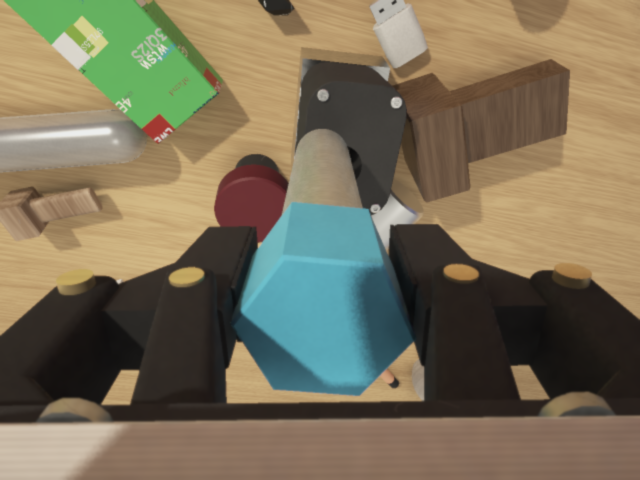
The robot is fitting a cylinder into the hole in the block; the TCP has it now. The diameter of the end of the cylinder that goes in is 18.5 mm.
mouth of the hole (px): (339, 167)
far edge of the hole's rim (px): (345, 187)
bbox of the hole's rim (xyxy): [316, 144, 361, 188]
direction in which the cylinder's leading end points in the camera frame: [0.00, -0.43, 0.90]
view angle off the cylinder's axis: 14°
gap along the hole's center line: 21.2 mm
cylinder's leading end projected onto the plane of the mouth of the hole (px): (317, 136)
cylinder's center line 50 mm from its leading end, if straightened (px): (340, 225)
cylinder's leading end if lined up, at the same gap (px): (346, 188)

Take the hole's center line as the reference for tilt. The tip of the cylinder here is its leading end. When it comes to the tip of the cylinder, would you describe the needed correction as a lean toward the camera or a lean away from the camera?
Toward

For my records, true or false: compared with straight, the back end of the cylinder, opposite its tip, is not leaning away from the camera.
True

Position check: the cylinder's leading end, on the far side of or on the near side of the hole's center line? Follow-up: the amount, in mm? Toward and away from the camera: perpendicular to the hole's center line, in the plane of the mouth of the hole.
near side, 14.9 mm

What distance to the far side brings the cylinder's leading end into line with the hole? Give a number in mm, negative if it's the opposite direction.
14.9

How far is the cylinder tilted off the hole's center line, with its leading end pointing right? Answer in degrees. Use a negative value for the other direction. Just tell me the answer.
3

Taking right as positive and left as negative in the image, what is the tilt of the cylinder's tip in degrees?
3°
